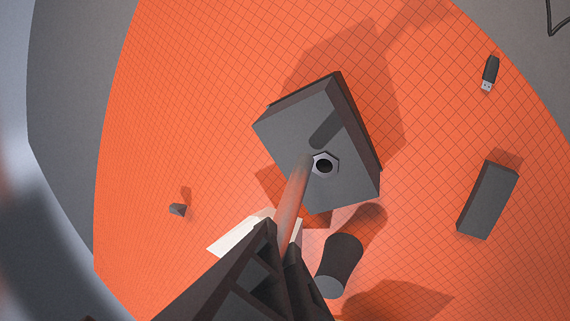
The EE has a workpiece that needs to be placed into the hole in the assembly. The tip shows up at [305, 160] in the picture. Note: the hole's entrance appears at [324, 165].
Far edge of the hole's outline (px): [321, 172]
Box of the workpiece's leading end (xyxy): [297, 152, 314, 167]
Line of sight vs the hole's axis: 35°
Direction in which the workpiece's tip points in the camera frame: [0.25, -0.54, 0.81]
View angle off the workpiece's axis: 34°
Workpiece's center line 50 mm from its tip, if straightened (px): [282, 211]
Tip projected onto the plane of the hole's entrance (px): [309, 152]

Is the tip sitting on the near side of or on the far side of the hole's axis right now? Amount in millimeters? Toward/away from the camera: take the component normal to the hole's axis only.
Near side, 6.3 mm

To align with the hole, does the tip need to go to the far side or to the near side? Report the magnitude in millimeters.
Far side, 6.3 mm

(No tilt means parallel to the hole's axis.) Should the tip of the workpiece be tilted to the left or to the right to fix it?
The tip should be tilted to the right.

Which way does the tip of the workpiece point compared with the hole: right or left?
Left

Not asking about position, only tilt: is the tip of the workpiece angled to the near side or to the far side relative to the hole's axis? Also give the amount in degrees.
Far side, 1°
